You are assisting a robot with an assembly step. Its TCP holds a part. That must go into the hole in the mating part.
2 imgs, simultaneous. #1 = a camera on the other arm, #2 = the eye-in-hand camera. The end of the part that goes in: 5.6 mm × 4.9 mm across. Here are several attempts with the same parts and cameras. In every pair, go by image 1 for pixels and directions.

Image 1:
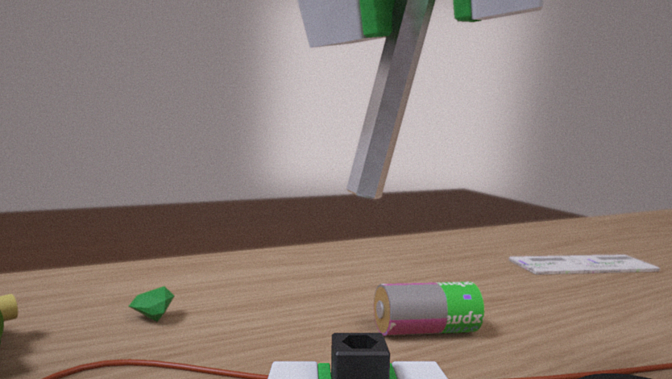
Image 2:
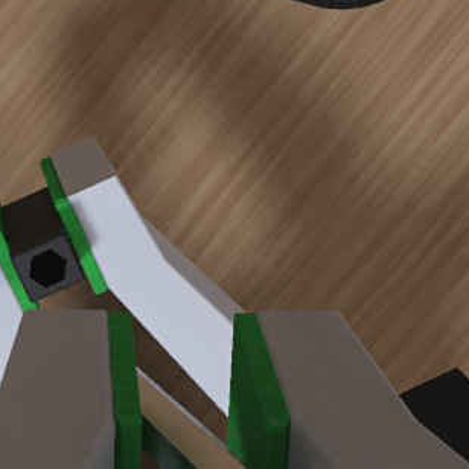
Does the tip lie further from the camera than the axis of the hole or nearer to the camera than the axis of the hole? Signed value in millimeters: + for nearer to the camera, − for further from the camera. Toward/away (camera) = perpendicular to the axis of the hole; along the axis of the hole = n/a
-1

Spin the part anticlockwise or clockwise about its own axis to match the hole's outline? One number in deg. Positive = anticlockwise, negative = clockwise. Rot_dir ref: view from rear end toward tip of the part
1

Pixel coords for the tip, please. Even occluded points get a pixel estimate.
(363, 195)

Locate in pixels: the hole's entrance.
(359, 341)

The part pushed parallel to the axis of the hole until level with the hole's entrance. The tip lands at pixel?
(359, 338)

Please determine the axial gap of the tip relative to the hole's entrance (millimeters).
24 mm

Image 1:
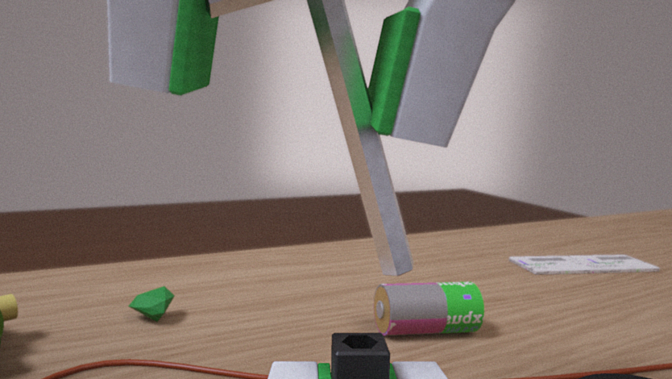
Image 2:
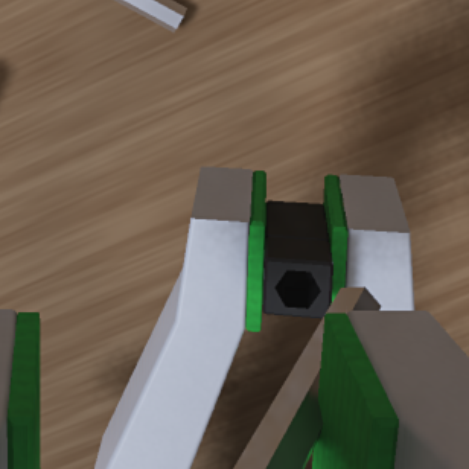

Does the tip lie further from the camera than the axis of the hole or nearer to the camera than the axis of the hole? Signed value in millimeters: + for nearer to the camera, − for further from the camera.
-4

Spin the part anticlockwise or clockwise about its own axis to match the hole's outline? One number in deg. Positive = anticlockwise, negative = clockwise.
-15

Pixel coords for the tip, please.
(398, 270)

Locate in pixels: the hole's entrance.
(359, 341)

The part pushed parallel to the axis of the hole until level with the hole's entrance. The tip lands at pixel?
(396, 333)

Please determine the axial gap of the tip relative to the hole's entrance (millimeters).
11 mm

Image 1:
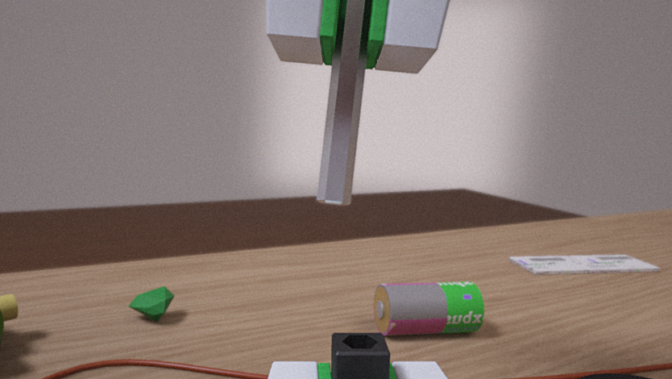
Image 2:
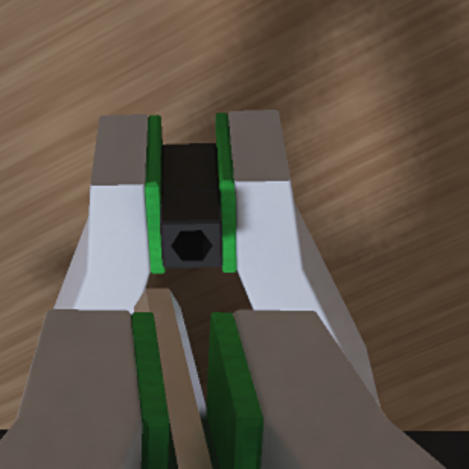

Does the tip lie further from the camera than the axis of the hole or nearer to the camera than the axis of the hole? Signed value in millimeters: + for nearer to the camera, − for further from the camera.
-5

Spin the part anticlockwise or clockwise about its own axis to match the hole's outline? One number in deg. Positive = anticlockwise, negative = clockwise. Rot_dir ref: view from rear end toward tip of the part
5

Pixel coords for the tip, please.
(333, 203)

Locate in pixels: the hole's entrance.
(359, 341)

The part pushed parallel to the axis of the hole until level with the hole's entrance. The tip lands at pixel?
(331, 326)

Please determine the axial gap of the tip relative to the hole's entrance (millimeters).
22 mm

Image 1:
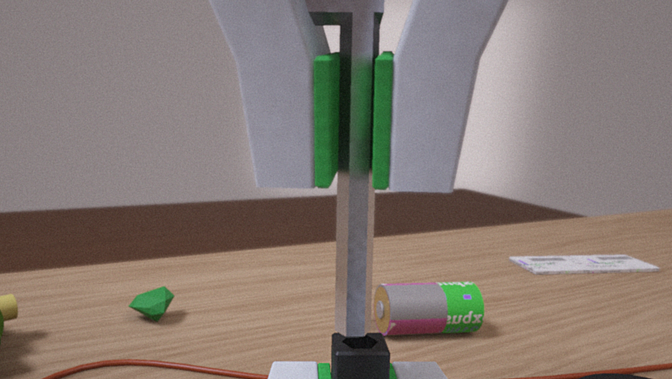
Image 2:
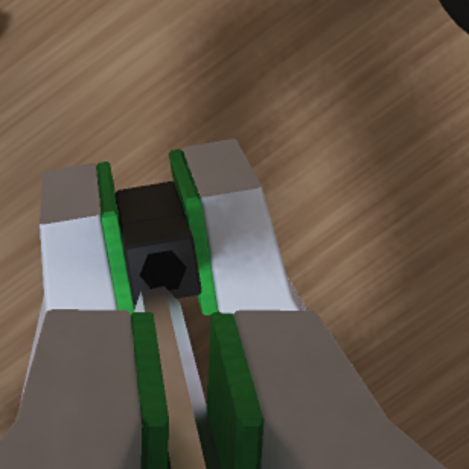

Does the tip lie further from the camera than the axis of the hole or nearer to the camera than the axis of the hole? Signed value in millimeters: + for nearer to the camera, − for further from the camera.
3

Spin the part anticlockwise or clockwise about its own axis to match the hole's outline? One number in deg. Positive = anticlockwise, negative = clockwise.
-3

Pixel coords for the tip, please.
(352, 331)

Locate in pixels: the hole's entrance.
(359, 341)

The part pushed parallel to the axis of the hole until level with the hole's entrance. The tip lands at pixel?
(352, 349)

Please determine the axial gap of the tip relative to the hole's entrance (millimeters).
3 mm

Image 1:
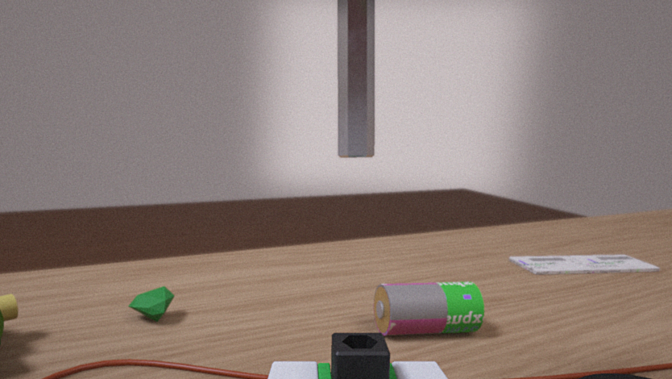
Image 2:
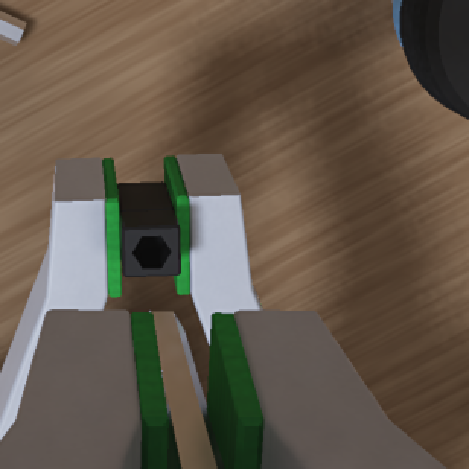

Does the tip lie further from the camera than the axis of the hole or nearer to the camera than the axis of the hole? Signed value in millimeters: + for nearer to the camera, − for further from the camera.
-1

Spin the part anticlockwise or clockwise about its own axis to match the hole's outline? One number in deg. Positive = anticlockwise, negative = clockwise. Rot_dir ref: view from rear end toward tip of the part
2

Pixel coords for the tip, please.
(356, 157)

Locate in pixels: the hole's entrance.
(359, 341)

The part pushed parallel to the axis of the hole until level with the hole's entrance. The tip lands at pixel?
(352, 338)

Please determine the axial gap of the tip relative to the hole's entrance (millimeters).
30 mm

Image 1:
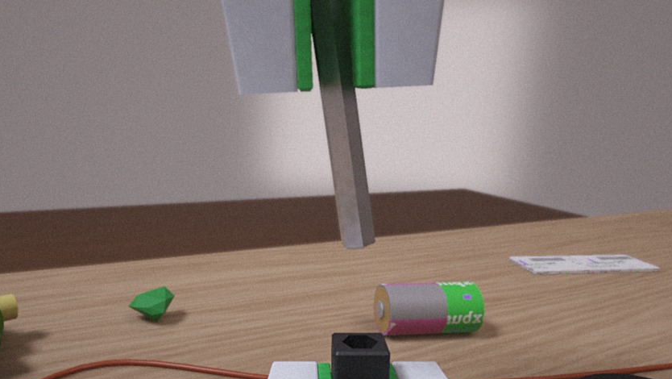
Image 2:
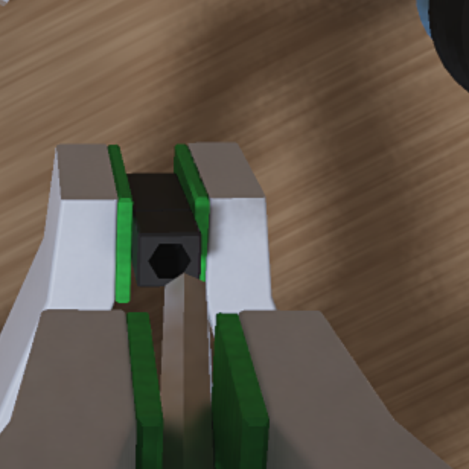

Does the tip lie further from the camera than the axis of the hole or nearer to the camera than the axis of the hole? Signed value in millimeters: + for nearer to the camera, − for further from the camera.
-3

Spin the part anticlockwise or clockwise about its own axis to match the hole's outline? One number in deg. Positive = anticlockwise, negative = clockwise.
22

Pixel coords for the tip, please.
(358, 245)

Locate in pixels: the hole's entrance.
(359, 341)

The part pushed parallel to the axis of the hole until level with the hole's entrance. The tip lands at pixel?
(356, 333)

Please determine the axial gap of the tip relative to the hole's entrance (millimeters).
15 mm
